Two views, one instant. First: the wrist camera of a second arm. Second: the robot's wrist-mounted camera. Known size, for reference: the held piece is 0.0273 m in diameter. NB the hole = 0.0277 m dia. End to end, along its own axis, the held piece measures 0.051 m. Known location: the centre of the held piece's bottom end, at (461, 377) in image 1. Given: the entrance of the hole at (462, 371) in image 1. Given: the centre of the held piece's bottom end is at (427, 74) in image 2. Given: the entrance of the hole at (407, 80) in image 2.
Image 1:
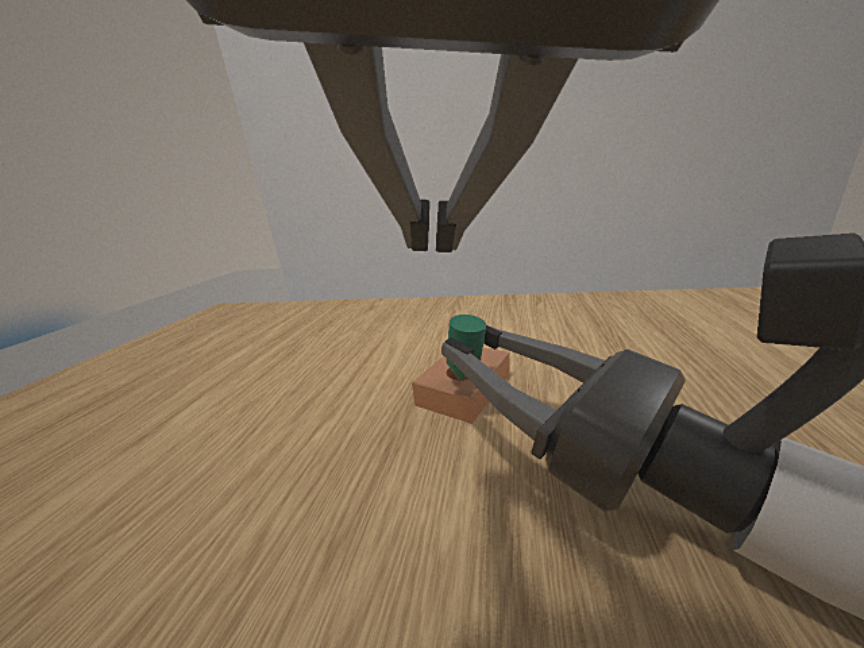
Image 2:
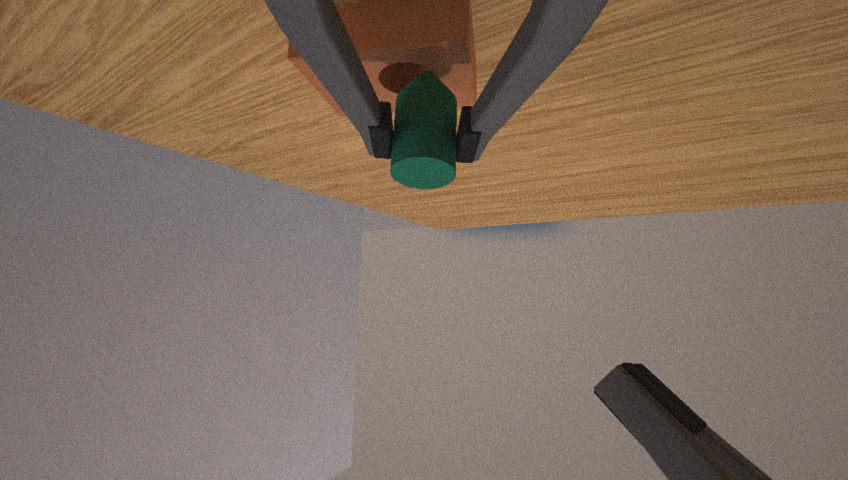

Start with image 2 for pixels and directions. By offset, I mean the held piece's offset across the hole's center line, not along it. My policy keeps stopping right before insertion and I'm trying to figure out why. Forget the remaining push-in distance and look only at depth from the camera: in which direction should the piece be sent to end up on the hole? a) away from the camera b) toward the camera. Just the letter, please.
a
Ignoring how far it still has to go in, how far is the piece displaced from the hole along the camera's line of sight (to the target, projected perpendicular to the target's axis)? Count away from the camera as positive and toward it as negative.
-7.1 mm
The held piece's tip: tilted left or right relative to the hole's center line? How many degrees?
right, 1 degree
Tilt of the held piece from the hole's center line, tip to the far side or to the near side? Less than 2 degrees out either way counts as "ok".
far side
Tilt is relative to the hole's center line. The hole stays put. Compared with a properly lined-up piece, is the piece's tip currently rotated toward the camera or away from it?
The tip is rotated 11° away from the camera.
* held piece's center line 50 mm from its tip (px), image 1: (467, 324)
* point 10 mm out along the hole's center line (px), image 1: (461, 361)
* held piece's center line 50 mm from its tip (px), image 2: (423, 171)
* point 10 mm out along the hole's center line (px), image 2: (406, 99)
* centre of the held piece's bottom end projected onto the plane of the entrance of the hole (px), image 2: (427, 72)
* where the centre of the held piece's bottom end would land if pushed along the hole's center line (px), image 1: (461, 379)
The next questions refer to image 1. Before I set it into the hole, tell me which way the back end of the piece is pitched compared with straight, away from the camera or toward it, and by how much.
Toward the camera by 7°
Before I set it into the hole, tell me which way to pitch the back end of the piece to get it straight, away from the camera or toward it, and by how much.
Away from the camera by 7°
